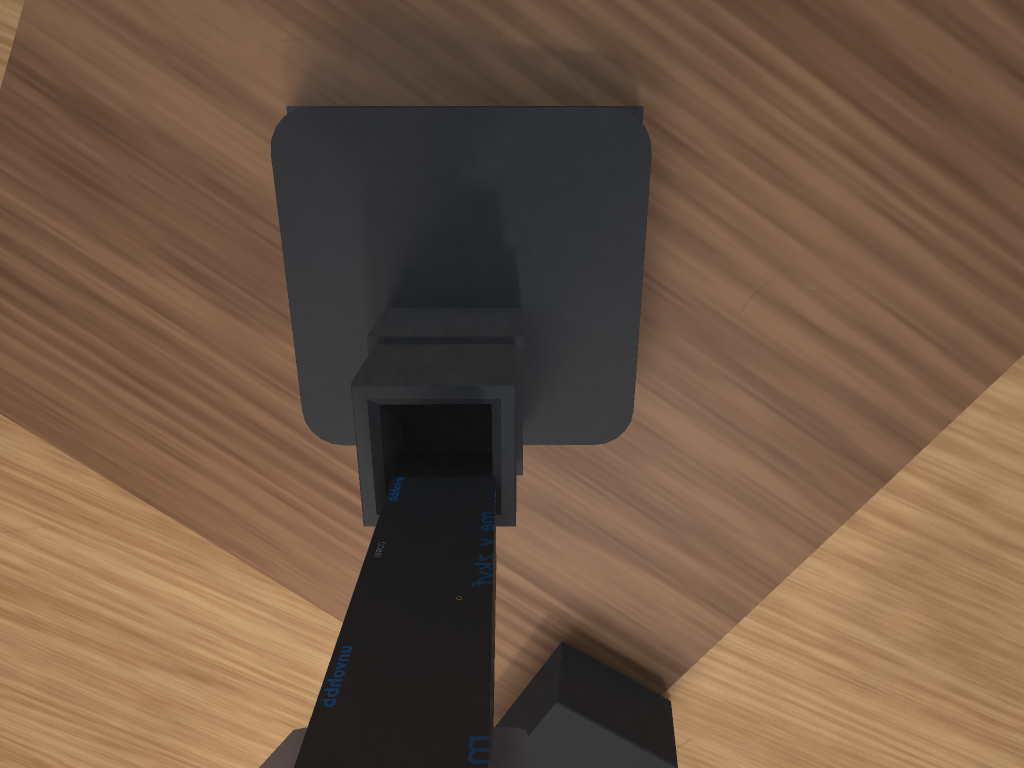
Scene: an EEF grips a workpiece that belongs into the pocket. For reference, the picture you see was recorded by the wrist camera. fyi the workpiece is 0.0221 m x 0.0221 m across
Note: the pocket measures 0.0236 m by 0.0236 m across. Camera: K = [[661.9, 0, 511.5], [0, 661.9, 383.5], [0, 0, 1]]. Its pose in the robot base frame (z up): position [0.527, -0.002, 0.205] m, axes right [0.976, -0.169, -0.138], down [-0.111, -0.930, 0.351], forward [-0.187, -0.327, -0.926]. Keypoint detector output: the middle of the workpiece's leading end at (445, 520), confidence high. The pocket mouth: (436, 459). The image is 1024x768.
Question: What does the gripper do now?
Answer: Move the workpiece 4.5 mm to the left and 14.4 mm nearer to the camera. Then slide it straight in.
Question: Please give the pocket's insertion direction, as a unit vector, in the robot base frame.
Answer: [-0.14, 0.02, -0.99]
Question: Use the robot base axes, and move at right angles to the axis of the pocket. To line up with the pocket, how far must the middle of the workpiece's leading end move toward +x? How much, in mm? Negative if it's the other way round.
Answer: 1.1
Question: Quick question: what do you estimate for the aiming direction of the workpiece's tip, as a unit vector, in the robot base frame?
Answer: [-0.15, 0.00, -0.99]
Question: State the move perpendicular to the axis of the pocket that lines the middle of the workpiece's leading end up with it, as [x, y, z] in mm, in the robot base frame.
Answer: [1.1, 15.0, 0.2]
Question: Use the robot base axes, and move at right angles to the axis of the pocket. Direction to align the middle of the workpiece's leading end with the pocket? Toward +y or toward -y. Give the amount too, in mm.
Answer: +y, 15.0 mm
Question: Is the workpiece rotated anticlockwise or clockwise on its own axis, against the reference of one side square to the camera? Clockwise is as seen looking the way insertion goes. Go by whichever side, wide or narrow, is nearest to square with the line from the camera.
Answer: anticlockwise
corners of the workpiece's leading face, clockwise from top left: (395, 478), (493, 477), (494, 561), (400, 561)
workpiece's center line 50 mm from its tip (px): (418, 697)
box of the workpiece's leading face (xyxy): [395, 477, 494, 561]
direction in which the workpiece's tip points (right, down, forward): [-0.01, -0.33, 0.94]
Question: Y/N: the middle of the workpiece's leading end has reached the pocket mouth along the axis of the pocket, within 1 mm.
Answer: yes
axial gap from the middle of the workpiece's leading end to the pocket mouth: 0.5 mm
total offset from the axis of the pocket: 15.0 mm
